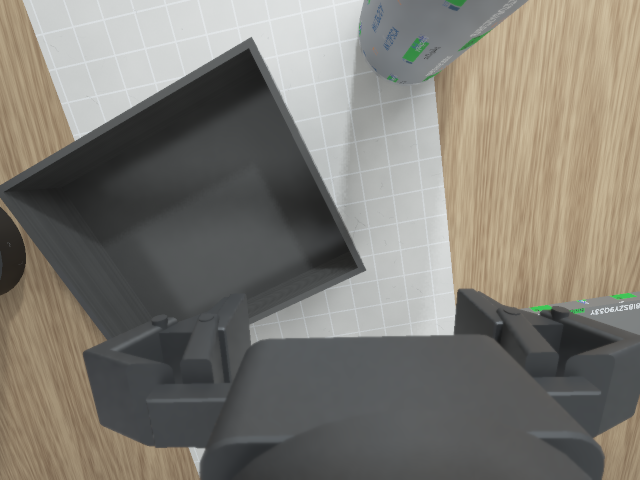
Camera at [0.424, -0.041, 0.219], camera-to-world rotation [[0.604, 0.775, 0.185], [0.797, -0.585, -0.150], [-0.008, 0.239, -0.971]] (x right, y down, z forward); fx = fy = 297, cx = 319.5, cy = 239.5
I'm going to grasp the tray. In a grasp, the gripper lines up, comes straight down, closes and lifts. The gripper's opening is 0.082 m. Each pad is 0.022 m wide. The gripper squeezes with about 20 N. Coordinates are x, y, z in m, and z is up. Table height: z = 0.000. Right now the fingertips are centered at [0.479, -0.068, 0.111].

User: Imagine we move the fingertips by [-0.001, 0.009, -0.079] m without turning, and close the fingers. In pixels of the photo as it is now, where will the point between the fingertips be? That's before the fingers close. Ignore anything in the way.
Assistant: [350, 250]

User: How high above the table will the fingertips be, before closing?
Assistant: 0.032 m

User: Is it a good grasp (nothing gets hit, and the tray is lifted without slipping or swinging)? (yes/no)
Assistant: yes

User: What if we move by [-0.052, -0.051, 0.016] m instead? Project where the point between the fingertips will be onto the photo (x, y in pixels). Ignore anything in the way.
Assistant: [144, 313]

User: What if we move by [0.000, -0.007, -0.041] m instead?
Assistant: [333, 288]

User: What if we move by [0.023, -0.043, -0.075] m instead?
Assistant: [310, 323]

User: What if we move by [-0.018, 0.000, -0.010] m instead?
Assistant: [324, 276]
